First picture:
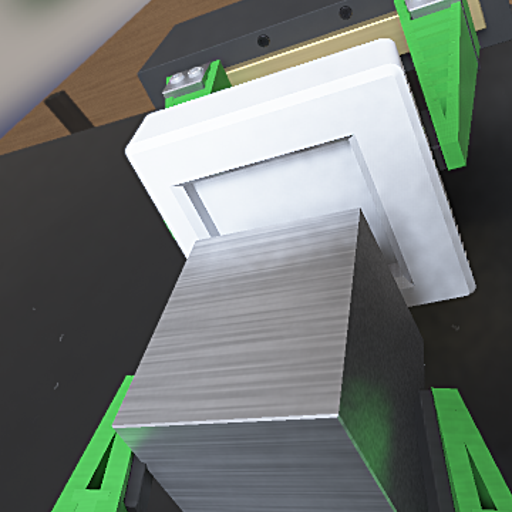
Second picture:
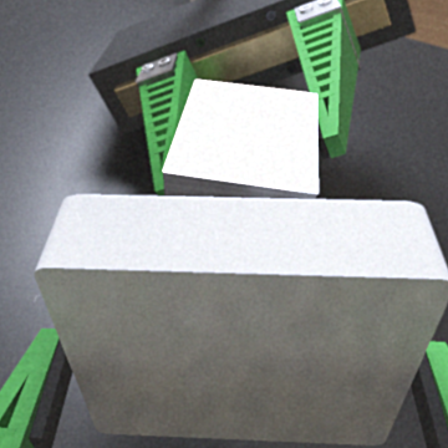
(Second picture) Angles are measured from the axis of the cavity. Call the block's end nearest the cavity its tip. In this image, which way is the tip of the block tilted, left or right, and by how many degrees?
Left, 7 degrees
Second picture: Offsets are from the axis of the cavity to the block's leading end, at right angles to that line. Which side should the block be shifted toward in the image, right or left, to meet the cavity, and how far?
Right, 5 mm
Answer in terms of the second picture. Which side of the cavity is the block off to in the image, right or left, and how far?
Left, 5 mm
